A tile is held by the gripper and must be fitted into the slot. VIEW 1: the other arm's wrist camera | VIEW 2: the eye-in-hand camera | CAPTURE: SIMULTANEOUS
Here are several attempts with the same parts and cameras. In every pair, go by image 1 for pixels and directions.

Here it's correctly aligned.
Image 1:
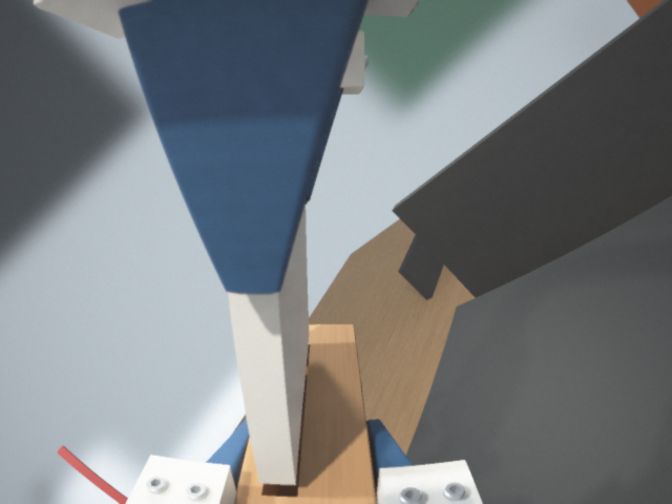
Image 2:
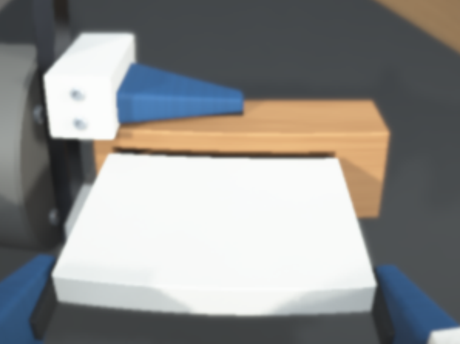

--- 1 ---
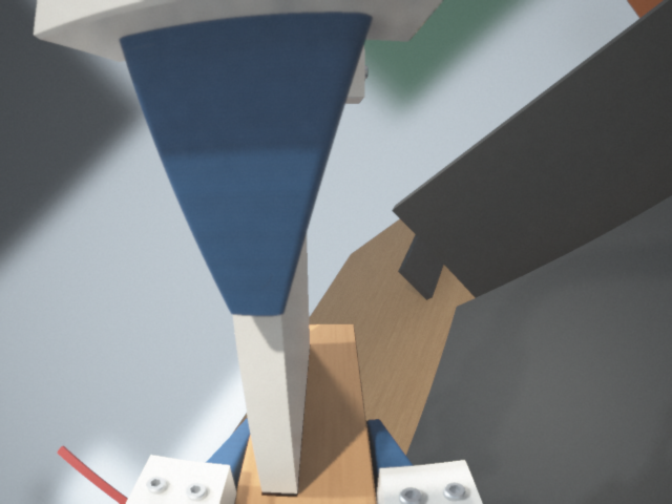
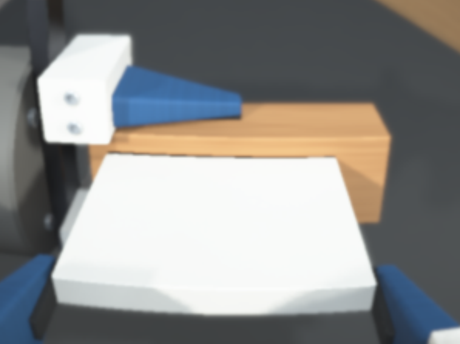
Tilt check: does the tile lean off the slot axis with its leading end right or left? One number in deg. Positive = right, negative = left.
0
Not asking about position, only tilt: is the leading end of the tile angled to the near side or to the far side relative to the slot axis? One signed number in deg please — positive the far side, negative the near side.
-1
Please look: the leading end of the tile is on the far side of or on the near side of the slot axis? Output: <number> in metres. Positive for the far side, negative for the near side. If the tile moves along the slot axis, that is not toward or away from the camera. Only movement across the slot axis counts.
-0.0001
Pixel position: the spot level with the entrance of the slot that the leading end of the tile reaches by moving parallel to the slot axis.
(291, 403)
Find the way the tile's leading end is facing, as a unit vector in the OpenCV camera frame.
[0.00, 0.96, 0.28]

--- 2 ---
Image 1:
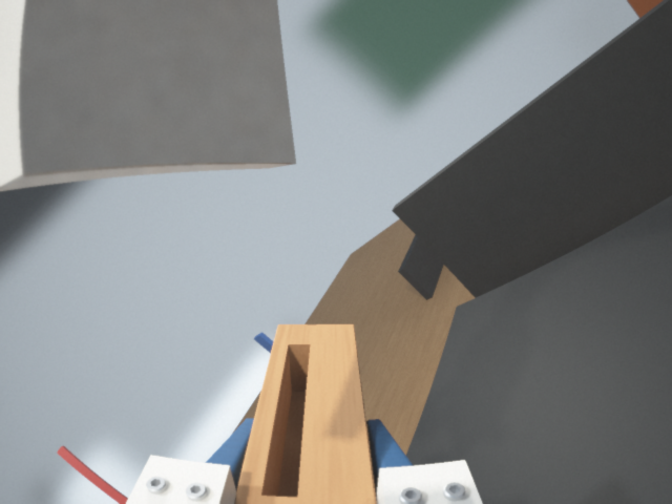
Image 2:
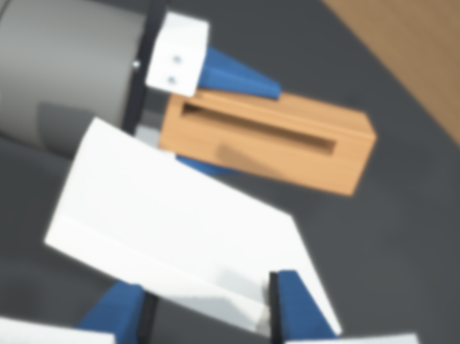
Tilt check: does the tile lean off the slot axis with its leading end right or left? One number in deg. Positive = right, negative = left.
5
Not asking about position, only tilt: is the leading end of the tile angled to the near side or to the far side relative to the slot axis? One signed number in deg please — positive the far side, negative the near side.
-7
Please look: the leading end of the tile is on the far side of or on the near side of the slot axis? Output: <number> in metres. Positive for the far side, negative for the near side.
-0.0207
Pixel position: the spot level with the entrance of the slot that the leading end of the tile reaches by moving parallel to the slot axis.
(243, 468)
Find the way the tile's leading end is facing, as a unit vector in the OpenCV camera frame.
[0.12, 0.97, 0.19]
